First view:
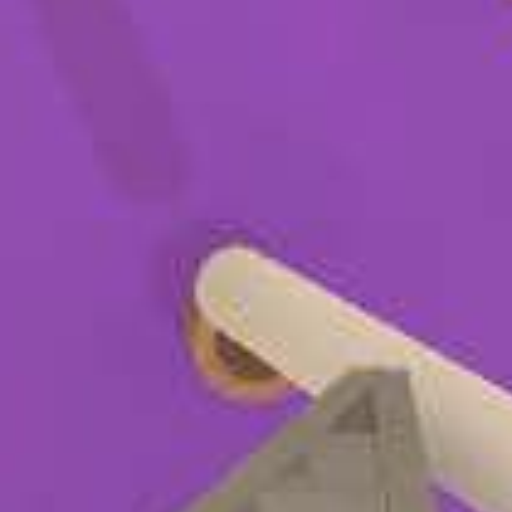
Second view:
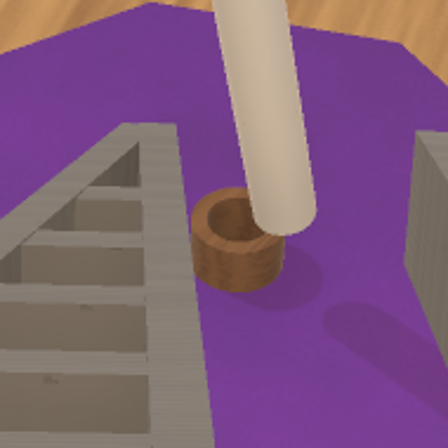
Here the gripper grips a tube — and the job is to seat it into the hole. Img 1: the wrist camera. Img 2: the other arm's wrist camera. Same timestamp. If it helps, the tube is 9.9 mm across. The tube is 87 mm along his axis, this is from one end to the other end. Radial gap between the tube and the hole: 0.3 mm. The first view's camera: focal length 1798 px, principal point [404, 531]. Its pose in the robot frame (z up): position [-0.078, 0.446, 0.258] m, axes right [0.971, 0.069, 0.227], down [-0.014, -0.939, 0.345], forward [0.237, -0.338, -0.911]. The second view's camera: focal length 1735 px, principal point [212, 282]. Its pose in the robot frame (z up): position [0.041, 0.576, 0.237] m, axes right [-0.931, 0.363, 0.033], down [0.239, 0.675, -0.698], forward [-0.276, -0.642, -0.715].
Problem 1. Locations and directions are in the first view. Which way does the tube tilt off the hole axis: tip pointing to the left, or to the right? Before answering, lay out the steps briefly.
Tip at [235, 288]
50 mm back along its center line: [415, 402]
If it were straight, that would be at [313, 410]
The difference has a component of 104.3 px to the right
At about 10.64 px/mm, that's 104.3 / 10.64 = 9.8 mm
Its tail end leans asin(9.8 / 50) = 11° that way, so its tip points to the left
Final answer: Left
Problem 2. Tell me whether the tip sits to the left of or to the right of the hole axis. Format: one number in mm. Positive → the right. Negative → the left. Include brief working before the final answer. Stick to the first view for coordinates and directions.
Tip at [235, 288], hole at [256, 341]
Gap along the axis ≈ 8.0 mm
Pushed straight in, it lands at [226, 274]
Its miss has a component of 27.6 px to the left
Scale that way ≈ 8.17 px/mm
Offset = 27.6 / 8.17 = 3.4 mm
Final answer: -3.4
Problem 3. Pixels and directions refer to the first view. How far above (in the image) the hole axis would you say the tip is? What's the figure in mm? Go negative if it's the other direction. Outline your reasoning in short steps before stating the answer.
Tip at [235, 288], hole at [256, 341]
Gap along the axis ≈ 8.0 mm
Pushed straight in, it lands at [226, 274]
Its miss has a component of 69.3 px toward the top of the picture
Scale that way ≈ 8.05 px/mm
Offset = 69.3 / 8.05 = 8.6 mm
Final answer: +8.6
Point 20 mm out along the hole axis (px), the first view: [283, 385]
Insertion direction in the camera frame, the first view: [-0.23, -0.34, 0.91]
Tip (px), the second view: [284, 211]
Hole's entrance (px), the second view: [238, 219]
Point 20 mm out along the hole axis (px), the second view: [244, 124]
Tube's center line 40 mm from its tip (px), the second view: [251, 19]
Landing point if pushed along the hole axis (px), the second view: [281, 248]
